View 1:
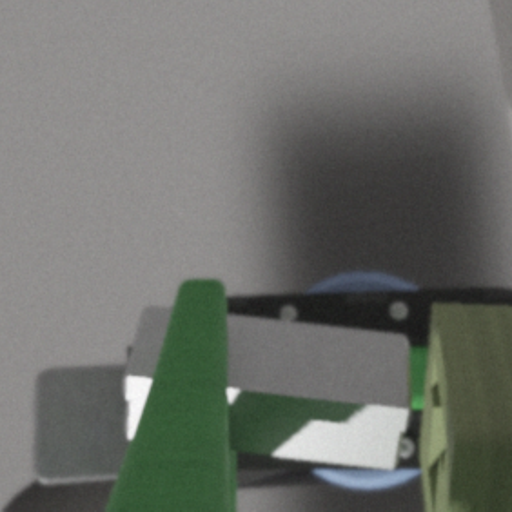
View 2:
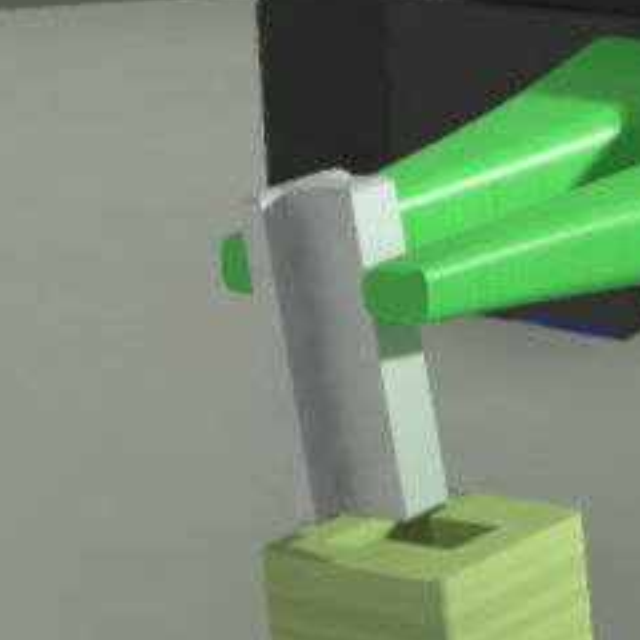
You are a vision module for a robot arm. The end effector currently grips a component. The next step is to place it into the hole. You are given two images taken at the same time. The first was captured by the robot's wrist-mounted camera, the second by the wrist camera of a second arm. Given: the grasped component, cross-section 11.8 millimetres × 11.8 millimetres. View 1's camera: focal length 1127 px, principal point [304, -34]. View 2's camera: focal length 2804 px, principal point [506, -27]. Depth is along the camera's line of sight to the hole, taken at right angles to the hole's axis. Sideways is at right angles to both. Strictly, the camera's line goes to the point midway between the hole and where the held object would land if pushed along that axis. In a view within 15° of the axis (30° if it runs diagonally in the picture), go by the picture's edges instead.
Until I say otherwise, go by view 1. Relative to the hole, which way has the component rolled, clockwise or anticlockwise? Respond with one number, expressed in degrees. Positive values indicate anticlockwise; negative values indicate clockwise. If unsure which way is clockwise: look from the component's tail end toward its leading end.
-3
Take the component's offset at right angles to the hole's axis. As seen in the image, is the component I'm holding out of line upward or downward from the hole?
upward
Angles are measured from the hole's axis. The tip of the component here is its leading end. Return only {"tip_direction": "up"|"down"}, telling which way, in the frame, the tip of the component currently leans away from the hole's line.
{"tip_direction": "down"}
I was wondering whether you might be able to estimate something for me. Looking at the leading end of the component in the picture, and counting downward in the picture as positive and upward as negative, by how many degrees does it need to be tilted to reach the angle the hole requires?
-4°
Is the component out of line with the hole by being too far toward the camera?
No
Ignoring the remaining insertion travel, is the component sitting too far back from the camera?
Yes.
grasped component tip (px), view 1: [404, 411]
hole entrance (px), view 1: [435, 445]
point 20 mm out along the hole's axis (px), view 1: [254, 438]
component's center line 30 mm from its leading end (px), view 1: [143, 381]
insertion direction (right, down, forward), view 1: [1.00, 0.04, 0.00]
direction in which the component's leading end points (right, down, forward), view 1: [0.99, 0.11, 0.00]
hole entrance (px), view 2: [421, 529]
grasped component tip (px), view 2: [383, 510]
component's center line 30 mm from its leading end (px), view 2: [328, 197]
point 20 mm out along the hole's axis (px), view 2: [401, 323]
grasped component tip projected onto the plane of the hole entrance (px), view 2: [386, 543]
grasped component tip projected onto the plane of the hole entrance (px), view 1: [431, 412]
